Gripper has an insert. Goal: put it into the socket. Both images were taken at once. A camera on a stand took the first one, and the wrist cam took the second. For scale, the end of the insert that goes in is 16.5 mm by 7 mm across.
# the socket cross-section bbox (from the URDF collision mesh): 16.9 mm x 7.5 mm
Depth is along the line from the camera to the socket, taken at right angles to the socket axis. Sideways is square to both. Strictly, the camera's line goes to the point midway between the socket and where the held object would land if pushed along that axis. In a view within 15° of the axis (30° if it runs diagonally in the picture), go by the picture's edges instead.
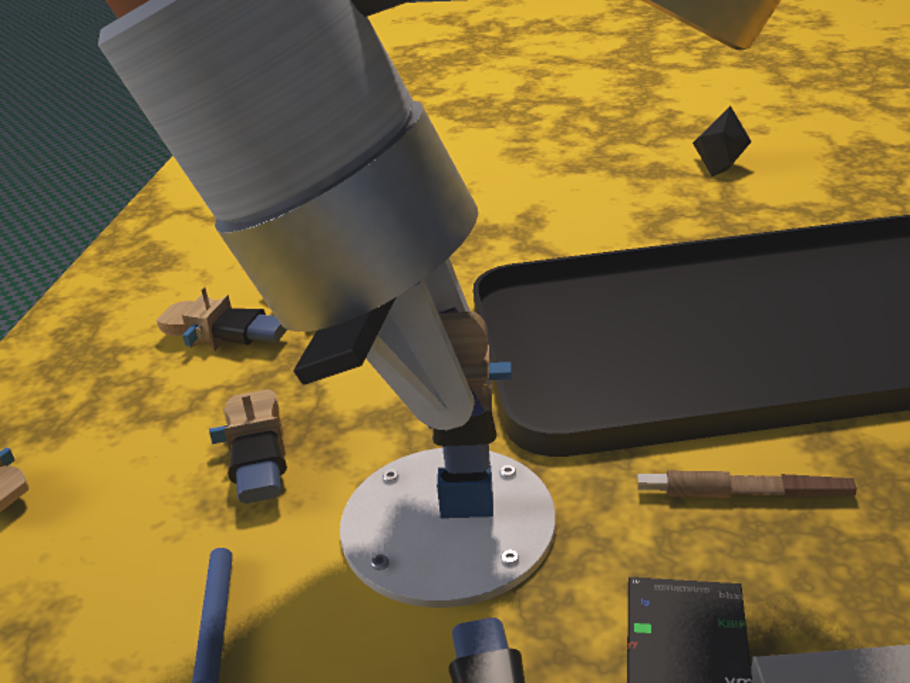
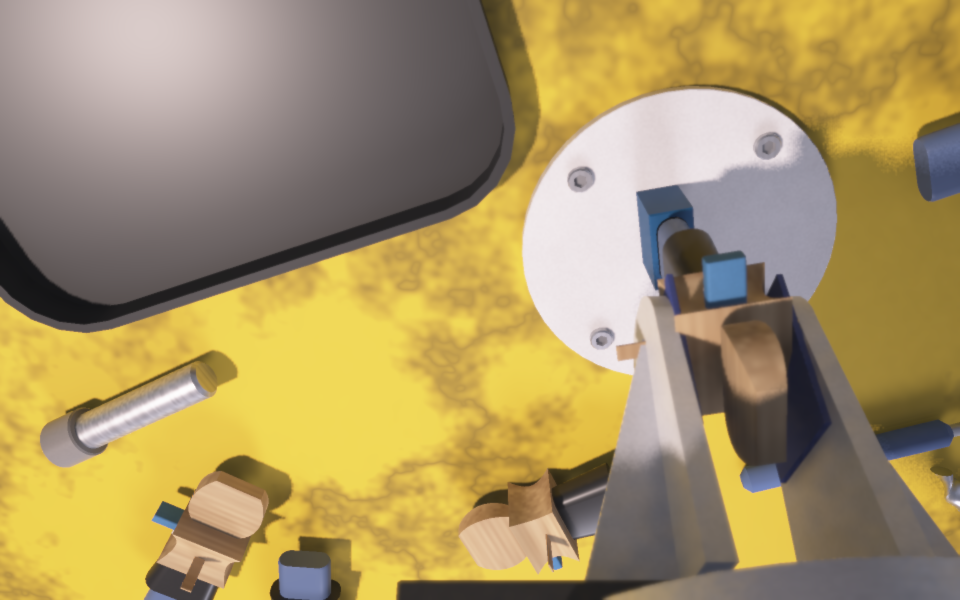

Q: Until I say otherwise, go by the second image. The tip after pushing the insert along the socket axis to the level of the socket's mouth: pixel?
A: x=670, y=245
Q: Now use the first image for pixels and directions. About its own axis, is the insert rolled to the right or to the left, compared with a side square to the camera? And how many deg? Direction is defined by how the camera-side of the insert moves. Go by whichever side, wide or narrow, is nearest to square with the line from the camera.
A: Left, 5°
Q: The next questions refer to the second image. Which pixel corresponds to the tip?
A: x=674, y=250
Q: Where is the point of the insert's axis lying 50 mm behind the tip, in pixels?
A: x=741, y=373
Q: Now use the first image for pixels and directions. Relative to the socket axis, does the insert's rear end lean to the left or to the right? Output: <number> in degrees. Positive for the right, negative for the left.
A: 0
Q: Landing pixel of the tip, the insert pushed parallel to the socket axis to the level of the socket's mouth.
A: x=468, y=473
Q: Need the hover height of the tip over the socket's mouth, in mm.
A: 3.3 mm
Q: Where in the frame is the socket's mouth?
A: x=464, y=474
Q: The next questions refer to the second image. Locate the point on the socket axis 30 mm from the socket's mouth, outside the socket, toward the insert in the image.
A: x=708, y=312
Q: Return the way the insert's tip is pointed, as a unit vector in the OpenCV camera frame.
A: [0.00, -0.48, 0.88]
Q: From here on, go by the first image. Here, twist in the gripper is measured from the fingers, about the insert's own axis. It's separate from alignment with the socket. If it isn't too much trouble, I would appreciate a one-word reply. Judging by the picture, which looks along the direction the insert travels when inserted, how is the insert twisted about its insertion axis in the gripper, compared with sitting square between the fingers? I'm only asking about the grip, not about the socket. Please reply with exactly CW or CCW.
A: CCW
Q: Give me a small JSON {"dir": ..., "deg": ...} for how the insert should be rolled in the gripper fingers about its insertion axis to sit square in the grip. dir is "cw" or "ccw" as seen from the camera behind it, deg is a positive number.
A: {"dir": "cw", "deg": 11}
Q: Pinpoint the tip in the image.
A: x=467, y=466
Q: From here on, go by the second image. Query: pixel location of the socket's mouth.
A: x=673, y=250
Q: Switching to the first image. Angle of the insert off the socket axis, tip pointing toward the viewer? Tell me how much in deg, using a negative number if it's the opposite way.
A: 0
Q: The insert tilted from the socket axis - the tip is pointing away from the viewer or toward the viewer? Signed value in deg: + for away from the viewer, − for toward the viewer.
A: 0
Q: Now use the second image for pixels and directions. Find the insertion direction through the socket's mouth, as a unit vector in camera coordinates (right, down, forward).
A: [0.00, -0.47, 0.88]
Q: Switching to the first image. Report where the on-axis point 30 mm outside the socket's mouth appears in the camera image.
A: x=457, y=409
